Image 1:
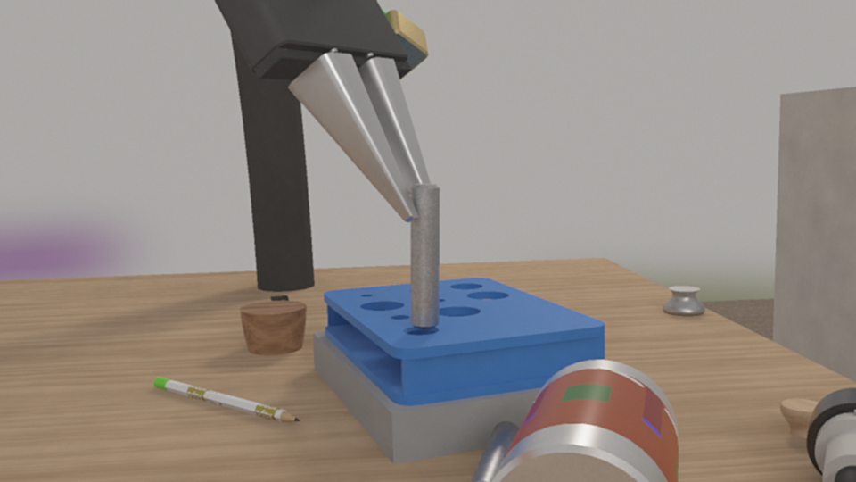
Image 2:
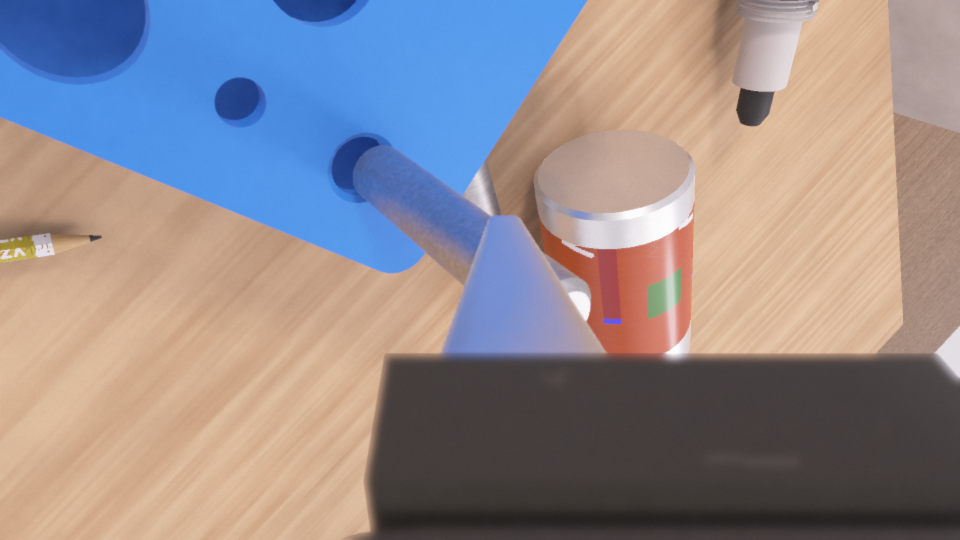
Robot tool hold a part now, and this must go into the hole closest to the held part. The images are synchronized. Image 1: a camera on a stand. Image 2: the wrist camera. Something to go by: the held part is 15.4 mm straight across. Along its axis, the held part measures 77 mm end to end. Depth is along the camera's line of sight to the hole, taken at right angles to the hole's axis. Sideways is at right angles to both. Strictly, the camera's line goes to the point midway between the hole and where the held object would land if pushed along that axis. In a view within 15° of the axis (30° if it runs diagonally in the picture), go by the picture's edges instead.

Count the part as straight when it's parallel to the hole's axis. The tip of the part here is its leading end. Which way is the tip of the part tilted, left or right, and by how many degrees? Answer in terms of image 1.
Left, 2 degrees
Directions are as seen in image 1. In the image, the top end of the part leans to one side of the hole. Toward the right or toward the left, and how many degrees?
Toward the right, 2°
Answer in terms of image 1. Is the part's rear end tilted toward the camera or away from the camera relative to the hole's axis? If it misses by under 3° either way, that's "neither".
neither
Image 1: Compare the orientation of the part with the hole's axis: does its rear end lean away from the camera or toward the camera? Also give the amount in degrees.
0°
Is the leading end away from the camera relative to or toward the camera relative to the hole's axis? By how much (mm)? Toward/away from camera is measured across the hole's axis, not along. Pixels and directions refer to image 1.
toward, 2 mm
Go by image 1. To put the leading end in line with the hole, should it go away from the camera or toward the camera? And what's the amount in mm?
away, 2 mm
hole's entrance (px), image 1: [420, 330]
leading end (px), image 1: [424, 326]
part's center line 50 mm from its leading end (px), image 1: [425, 235]
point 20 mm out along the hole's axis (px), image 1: [420, 294]
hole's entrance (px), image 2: [363, 168]
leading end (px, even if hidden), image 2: [376, 170]
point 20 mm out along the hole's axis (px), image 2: [396, 198]
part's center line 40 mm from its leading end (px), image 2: [457, 234]
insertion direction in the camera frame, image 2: [-0.53, -0.47, 0.71]
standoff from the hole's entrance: 3 mm
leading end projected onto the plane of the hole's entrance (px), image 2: [372, 167]
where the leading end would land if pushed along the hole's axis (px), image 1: [424, 331]
